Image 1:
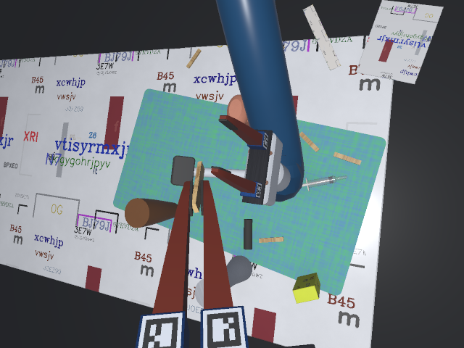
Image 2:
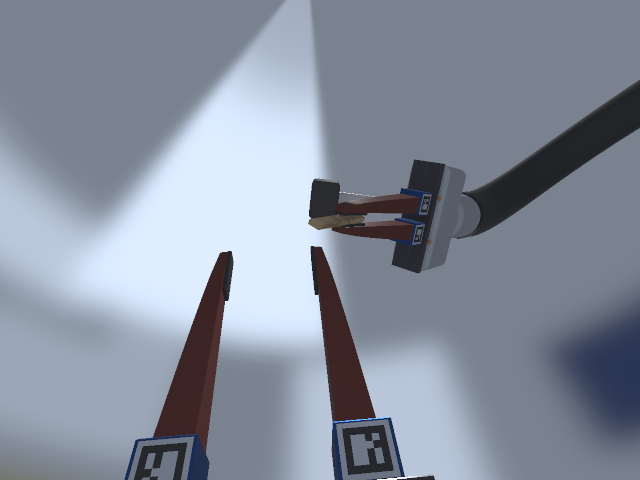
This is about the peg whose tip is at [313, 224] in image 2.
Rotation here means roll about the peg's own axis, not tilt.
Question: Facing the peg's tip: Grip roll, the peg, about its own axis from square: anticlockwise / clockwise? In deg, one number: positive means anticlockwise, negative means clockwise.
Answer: -12.7
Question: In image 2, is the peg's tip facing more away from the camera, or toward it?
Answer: Toward
